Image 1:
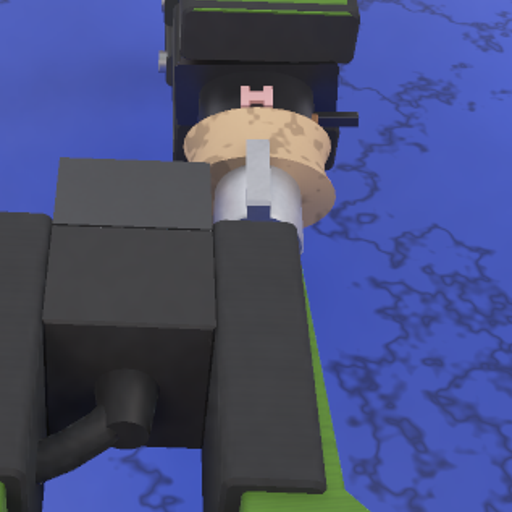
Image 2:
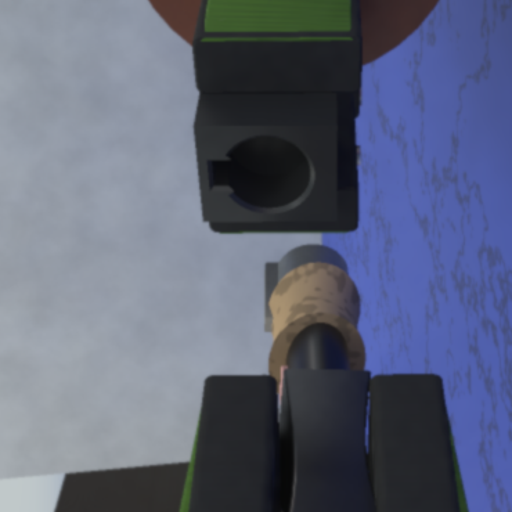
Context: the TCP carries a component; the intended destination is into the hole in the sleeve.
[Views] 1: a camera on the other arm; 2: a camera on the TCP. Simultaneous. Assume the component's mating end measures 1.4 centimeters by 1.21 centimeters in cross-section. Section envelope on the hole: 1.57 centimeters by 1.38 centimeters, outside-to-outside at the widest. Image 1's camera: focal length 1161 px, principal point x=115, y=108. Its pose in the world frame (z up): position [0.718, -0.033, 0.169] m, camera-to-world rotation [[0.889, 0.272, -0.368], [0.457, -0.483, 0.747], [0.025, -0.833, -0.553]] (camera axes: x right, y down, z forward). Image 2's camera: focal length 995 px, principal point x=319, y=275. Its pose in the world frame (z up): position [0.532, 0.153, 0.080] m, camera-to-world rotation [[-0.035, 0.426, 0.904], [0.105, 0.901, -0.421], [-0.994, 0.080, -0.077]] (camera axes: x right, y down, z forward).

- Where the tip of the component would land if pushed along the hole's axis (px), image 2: x=312, y=258
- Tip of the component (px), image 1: x=258, y=248
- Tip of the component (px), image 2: x=312, y=269
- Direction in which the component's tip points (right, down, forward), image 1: [-0.09, 0.61, -0.79]
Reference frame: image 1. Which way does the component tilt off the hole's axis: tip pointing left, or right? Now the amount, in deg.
3° left
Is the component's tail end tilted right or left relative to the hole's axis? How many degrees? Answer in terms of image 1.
3° right
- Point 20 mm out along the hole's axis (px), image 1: x=136, y=122
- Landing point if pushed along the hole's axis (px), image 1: x=259, y=265
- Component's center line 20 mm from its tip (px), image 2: x=316, y=357
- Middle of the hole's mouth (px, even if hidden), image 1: x=132, y=224
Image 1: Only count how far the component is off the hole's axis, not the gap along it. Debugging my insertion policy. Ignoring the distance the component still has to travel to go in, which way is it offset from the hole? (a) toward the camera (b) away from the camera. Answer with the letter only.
b
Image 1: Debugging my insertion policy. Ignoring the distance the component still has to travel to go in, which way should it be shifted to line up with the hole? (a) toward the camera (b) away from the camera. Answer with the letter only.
a
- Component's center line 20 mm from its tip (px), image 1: x=256, y=152
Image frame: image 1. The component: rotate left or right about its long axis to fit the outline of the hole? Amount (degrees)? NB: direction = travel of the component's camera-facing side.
5° right
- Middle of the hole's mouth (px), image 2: x=267, y=175
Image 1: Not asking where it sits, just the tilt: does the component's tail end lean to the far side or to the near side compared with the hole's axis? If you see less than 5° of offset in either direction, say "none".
none
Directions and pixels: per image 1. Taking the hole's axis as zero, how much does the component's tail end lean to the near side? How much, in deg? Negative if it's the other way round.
-2
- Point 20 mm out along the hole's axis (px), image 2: x=262, y=253
